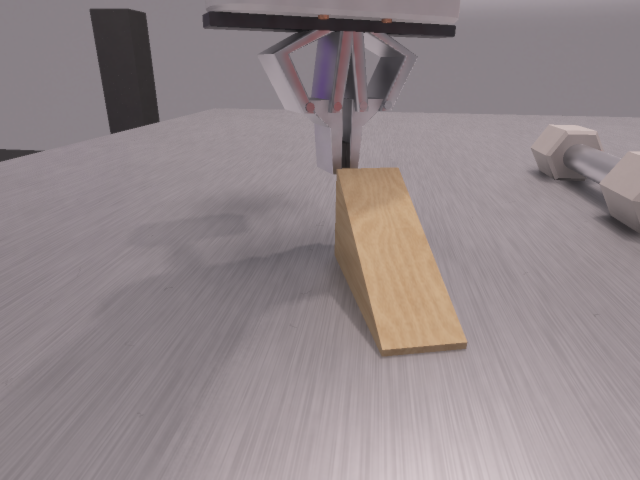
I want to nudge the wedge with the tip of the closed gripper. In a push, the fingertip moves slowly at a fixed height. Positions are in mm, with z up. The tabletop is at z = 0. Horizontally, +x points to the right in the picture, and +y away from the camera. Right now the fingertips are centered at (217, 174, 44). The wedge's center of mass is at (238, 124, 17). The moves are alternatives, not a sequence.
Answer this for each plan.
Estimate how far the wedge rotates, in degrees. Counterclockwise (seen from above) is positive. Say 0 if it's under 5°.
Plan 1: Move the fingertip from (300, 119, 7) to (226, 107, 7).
-54
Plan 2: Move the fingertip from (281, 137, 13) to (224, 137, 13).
46
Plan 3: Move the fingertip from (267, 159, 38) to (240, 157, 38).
18
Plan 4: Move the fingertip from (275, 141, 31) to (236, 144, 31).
27
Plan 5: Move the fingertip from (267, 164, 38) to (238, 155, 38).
18
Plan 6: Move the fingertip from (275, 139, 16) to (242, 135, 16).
32
